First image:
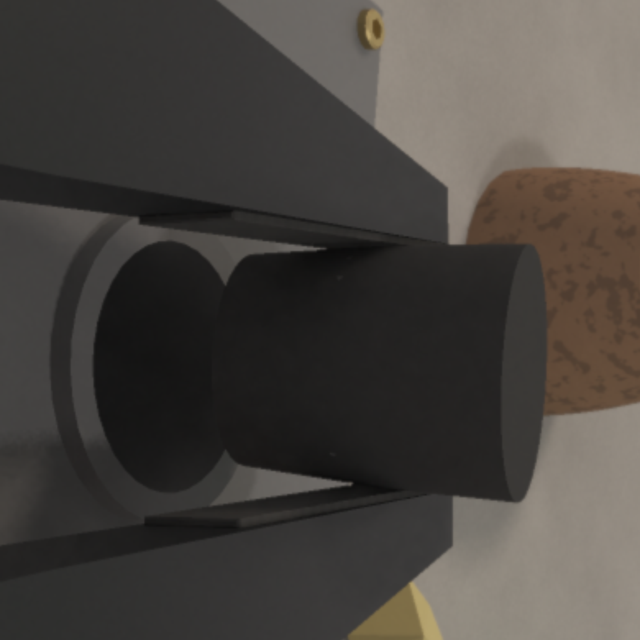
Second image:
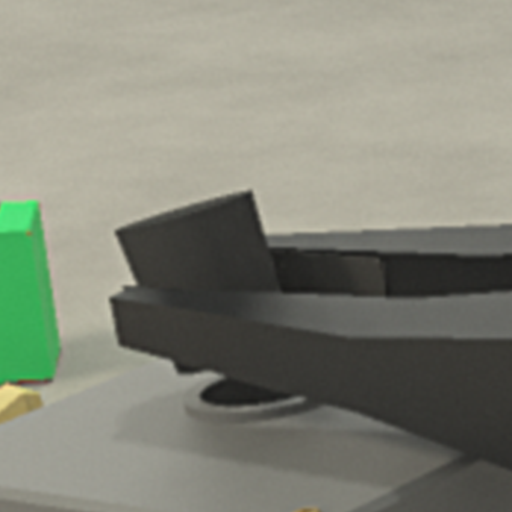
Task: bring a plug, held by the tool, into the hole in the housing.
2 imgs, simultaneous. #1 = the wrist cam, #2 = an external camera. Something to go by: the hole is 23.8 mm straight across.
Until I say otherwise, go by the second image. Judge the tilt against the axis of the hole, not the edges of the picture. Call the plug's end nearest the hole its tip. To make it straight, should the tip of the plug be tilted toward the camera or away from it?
The tip should be tilted 9° away from the camera.

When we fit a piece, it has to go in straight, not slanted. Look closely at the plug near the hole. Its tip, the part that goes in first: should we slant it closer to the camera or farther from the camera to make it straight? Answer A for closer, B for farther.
B

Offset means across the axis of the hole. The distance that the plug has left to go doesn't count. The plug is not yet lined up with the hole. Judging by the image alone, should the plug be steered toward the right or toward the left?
Toward the right

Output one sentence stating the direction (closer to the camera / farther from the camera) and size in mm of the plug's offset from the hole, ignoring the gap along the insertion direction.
The plug is 2.7 mm farther from the camera.

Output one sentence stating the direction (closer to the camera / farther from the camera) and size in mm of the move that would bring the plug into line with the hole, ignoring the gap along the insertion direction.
Move it 2.7 mm closer to the camera.

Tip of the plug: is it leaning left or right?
Right.
